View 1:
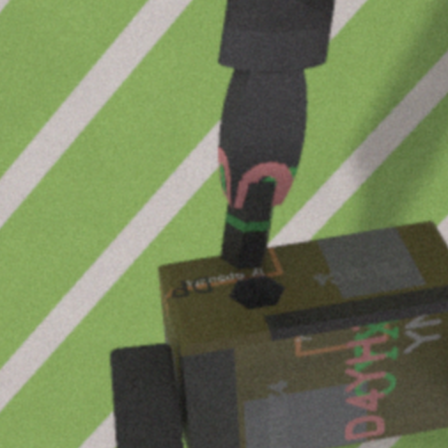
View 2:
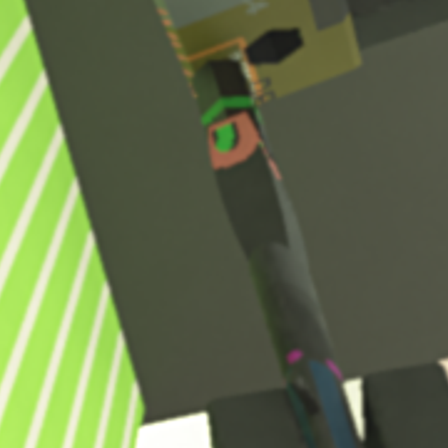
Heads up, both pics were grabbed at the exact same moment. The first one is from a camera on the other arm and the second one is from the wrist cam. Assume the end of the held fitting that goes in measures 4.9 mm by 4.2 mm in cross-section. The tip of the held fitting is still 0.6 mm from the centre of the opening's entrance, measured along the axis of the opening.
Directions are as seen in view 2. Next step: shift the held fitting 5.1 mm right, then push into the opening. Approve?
Not yet. Swing the held fitting's back end 10° farther from the camera, pivoting on its tip. Roll it 5° clockwise, as seen from its back end. Then make that move, and push it straight in.
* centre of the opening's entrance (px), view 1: (257, 291)
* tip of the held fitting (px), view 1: (243, 257)
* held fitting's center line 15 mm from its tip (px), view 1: (263, 122)
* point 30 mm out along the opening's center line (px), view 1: (244, 6)
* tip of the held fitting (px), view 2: (218, 76)
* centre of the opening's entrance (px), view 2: (274, 47)
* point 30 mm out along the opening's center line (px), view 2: (394, 368)
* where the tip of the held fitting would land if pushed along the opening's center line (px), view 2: (216, 70)
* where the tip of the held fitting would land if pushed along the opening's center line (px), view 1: (243, 261)
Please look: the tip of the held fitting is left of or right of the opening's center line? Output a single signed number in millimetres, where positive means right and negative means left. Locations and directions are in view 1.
-1.2
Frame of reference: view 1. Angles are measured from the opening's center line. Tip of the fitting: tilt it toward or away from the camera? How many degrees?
Away, 3°
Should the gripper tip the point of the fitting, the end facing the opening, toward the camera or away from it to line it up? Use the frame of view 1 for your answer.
Away from it
